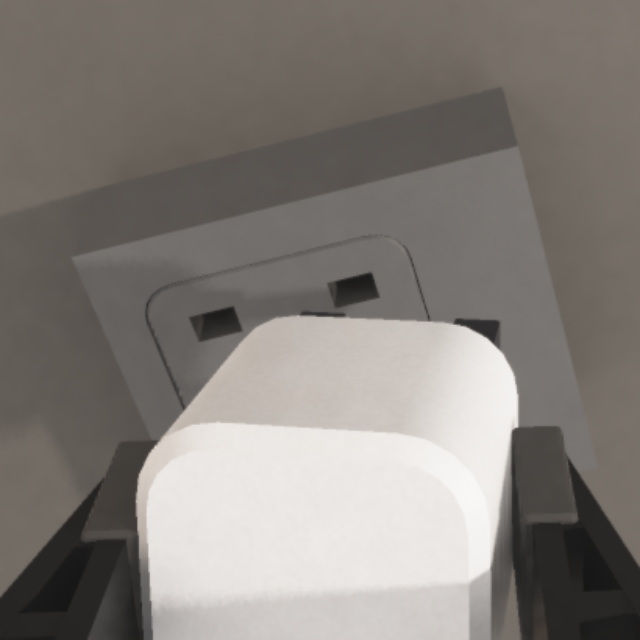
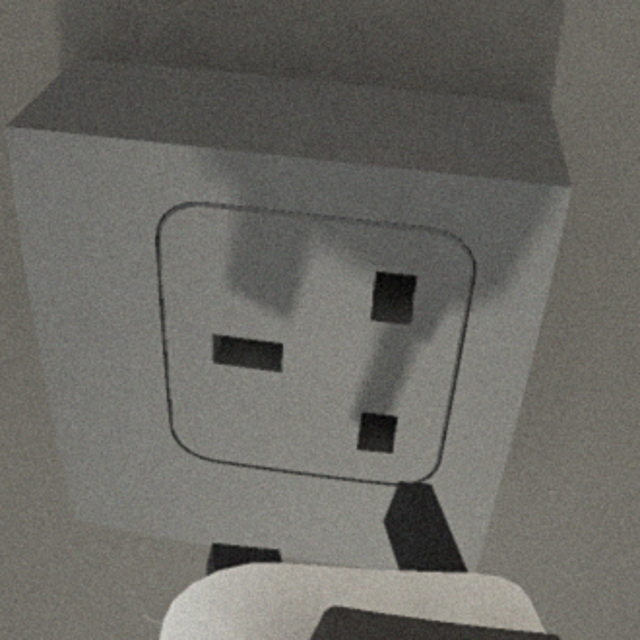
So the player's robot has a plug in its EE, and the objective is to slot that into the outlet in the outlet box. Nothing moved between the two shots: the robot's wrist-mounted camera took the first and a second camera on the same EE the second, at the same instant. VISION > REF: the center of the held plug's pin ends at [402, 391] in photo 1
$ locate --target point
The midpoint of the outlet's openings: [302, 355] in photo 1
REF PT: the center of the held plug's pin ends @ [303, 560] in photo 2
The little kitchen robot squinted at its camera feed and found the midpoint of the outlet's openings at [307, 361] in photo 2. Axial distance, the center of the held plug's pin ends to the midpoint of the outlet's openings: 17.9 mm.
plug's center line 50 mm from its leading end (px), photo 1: [307, 609]
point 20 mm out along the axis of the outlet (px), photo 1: [295, 443]
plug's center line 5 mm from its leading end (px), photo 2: [310, 590]
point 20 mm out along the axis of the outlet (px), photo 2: [280, 482]
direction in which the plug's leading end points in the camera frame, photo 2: [-0.19, -0.34, 0.92]
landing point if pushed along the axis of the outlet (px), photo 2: [322, 455]
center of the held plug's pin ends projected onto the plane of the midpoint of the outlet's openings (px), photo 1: [399, 317]

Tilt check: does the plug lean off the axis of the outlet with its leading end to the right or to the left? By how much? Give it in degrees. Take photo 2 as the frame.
left, 15°

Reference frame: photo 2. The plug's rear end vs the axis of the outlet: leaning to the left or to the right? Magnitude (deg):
right, 15°

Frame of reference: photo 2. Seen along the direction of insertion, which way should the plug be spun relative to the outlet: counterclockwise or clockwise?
It should be spun counterclockwise.

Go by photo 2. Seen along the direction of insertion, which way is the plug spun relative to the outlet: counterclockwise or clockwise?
It's spun clockwise.

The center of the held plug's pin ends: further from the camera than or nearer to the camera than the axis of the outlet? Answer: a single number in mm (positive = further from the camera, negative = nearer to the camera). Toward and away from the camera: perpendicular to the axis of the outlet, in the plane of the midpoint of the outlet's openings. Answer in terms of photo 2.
16.1

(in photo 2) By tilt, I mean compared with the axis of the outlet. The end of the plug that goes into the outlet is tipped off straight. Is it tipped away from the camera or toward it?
away

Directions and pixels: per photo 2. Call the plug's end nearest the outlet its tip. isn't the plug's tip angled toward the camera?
no

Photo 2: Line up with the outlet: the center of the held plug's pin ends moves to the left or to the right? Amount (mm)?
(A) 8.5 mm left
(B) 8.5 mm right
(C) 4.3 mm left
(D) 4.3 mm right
C

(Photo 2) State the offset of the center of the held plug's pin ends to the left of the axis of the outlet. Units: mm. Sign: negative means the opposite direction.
-4.3
